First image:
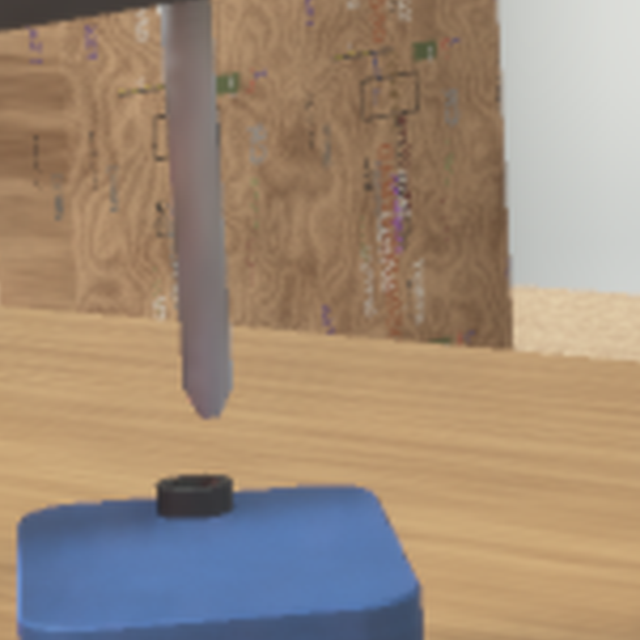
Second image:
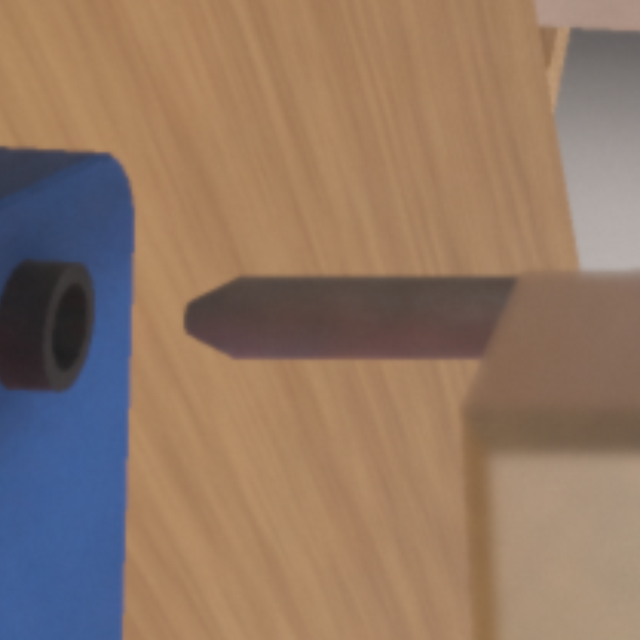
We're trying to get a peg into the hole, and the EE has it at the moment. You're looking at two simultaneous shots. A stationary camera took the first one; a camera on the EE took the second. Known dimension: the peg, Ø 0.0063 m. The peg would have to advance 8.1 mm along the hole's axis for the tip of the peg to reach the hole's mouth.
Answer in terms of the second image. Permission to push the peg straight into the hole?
No. Swing the peg's tail end 3° toward the bottom of the picture, pivoting on its tip. Shift the peg 1 mm toward the bottom of the picture and 2 mm toward the viewer. Then slide it straight in.
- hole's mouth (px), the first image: (193, 482)
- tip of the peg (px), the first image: (210, 417)
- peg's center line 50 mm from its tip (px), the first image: (185, 16)
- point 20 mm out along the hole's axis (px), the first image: (183, 325)
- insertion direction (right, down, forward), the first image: [0.05, 0.98, 0.20]
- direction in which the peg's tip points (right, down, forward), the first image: [0.05, 0.99, 0.15]
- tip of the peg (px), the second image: (189, 317)
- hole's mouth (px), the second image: (70, 326)
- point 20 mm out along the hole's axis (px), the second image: (335, 340)
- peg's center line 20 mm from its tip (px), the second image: (451, 317)
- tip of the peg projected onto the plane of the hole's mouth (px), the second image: (83, 312)
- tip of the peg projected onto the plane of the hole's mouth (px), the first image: (214, 479)
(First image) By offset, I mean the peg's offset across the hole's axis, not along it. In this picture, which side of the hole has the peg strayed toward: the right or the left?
It has strayed toward the right.
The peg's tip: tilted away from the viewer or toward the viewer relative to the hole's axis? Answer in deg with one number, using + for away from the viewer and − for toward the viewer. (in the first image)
-3
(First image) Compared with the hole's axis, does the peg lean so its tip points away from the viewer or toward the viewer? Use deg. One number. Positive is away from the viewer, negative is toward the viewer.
-3
